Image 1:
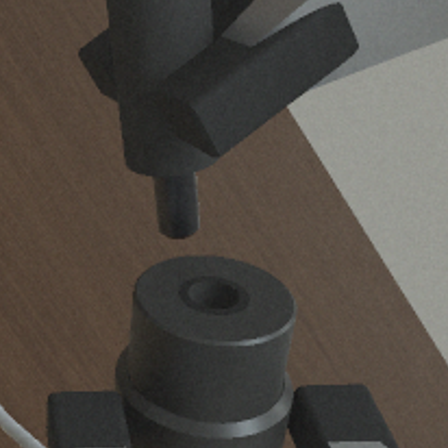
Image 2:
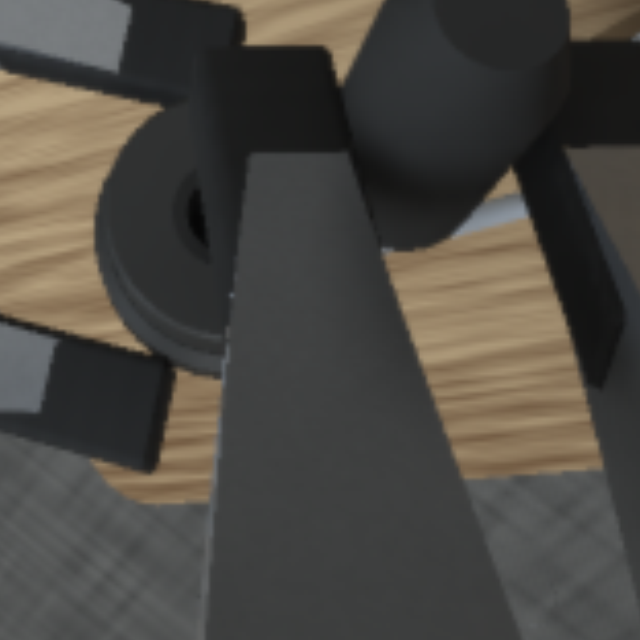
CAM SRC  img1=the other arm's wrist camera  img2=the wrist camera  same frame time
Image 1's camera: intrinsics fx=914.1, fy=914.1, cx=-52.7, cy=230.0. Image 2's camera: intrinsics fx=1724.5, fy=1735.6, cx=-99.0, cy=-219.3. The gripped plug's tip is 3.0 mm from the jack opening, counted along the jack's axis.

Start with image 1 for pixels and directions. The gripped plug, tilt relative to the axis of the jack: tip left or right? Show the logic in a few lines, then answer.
Tip at [179, 232]
30 mm back along its center line: [158, 10]
If it were straight, that would be at [203, 11]
The difference has a component of 45.1 px left
At about 8.7 px/mm, that's 45.1 / 8.7 = 5.2 mm
Its rear end leans asin(5.2 / 30) = 10° that way, so its tip points right
So: Right
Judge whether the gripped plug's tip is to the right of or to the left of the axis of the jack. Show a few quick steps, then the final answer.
Tip at [179, 232], jack at [213, 295]
Gap along the axis ≈ 3.0 mm
Pushed straight in, it lands at [177, 251]
Its miss has a component of 41.6 px left
Scale that way ≈ 7.98 px/mm
Offset = 41.6 / 7.98 = 5.2 mm
So: Left
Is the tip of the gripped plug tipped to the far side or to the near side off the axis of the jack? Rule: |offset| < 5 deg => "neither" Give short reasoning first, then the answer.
If it were straight, the gripped plug would be seen about 60° from end-on
It's seen about 62° from end-on
Its rear end leans 62 - 60 = 2° to the far side, so its tip points to the near side
So: neither
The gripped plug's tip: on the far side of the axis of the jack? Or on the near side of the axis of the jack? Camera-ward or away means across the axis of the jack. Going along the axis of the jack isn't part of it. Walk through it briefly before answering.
Tip at [179, 232], jack at [213, 295]
Gap along the axis ≈ 3.0 mm
Pushed straight in, it lands at [177, 251]
Its miss has a component of 38.7 px to the far side
Scale that way ≈ 4.11 px/mm
Offset = 38.7 / 4.11 = 9.4 mm
So: Far side
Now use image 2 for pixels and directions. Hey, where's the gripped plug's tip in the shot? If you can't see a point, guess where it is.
[365, 212]
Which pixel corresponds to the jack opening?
[225, 213]
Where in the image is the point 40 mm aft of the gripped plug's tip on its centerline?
[495, 15]
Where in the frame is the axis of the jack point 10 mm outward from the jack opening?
[228, 193]
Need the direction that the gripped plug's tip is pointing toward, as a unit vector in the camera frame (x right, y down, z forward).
[0.04, 0.50, 0.86]
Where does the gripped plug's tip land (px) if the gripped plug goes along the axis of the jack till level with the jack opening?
[361, 218]
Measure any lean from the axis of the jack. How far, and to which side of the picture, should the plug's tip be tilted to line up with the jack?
6° to the right
